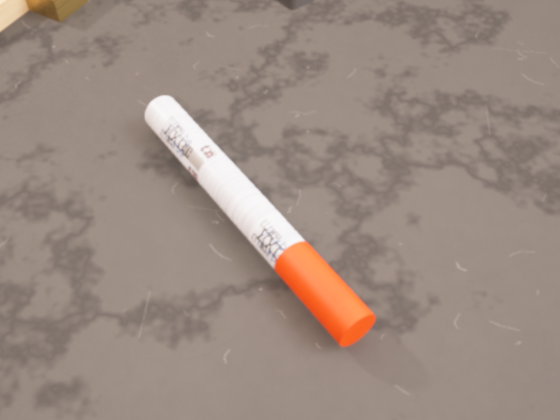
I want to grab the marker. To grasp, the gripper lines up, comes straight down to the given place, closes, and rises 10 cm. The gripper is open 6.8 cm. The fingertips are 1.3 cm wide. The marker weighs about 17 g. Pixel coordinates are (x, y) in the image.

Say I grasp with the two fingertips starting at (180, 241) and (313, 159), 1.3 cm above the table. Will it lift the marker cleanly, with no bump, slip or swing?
No.
